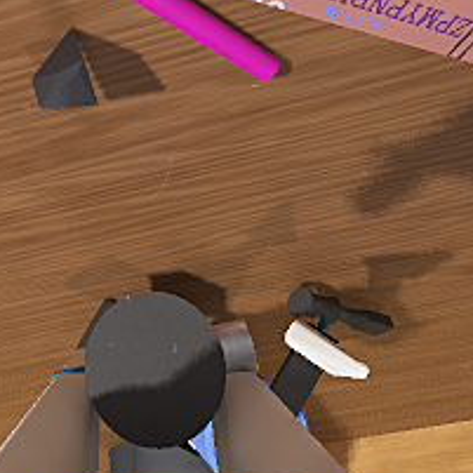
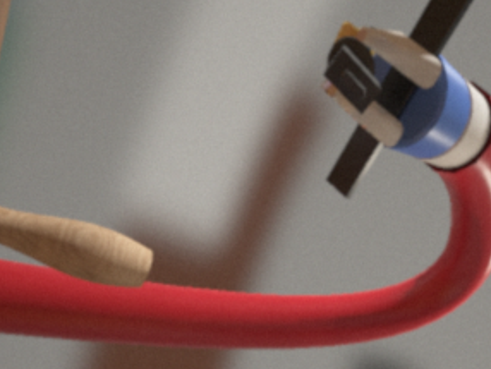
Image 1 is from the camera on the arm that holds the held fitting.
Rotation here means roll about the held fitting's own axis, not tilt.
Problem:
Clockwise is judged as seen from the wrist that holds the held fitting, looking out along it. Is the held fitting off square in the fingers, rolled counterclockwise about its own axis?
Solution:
Yes
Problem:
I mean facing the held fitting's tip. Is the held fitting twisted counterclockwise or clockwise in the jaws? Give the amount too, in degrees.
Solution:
Clockwise, 11°
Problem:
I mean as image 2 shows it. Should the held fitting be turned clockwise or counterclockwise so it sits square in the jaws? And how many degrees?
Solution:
Counterclockwise, 11°
